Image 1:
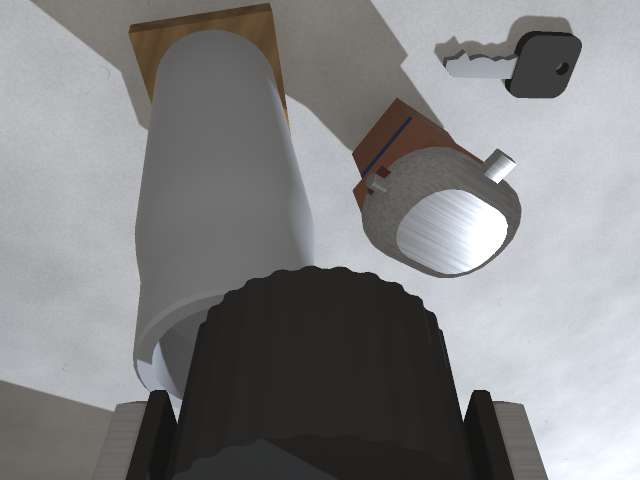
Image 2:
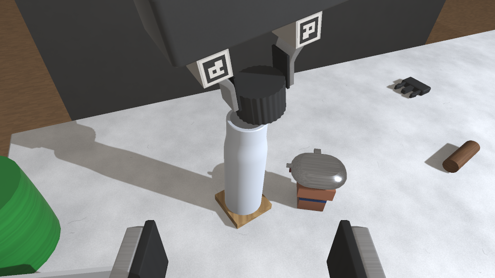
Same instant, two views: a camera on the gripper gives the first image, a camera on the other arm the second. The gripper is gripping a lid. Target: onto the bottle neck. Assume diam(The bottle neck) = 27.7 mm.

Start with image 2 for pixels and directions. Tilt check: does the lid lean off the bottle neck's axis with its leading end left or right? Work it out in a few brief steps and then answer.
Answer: Leading end at [260, 107]
20 mm back along its center line: [258, 83]
If it were straight, that would be at [263, 81]
The difference has a component of 4.7 px left
At about 1.61 px/mm, that's 4.7 / 1.61 = 2.9 mm
Its rear end leans asin(2.9 / 20) = 8° that way, so its leading end points right
So: right
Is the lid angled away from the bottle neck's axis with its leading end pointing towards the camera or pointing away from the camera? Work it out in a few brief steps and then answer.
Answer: If it were straight, the lid would be seen about 53° from end-on
It's seen about 48° from end-on
Its rear end leans 53 - 48 = 5° towards the camera, so its leading end points away from the camera
So: away
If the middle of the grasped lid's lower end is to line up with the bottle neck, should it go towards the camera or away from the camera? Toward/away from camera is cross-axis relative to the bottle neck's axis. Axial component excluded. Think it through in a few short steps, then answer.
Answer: Image 2: leading end at [260, 107], bottle neck at [247, 117]
Image 1: leading end at [320, 356], bottle neck at [235, 360]
Let g be the gap along the axis, d the offset away from image 2's camera, and s the offset to the right in image 2
s ≈ 8.5 mm
In image 2 it looks 7.3 mm out along the axis: 0.78 g + 0.63 d - 0.02 s = 7.3
In image 1 it looks 0.7 mm out along the axis: 0.78 g - 0.54 d + 0.31 s = 0.7
Solving: g = 3.1 mm, d = 8.0 mm
So: towards
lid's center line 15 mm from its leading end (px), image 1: [320, 460]
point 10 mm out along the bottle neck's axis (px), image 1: [240, 423]
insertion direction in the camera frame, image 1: [-0.17, -0.63, 0.76]
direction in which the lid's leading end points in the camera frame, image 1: [0.00, -0.64, 0.77]
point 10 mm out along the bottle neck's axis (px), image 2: [247, 105]
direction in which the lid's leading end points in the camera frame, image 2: [0.11, 0.67, 0.74]
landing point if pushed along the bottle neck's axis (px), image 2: [260, 111]
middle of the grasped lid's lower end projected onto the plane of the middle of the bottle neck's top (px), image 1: [316, 339]
